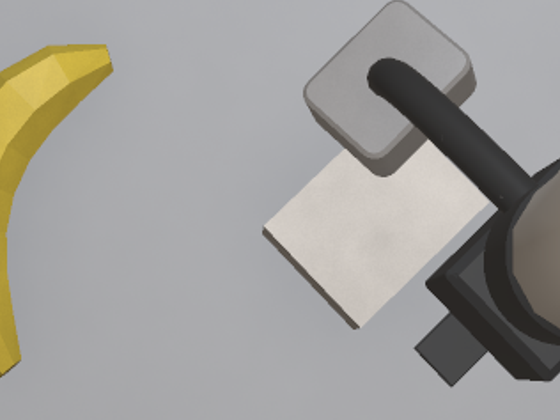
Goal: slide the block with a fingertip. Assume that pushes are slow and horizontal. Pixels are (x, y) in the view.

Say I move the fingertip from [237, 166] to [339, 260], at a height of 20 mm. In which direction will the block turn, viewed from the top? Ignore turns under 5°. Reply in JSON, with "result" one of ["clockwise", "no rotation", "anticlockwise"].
{"result": "anticlockwise"}
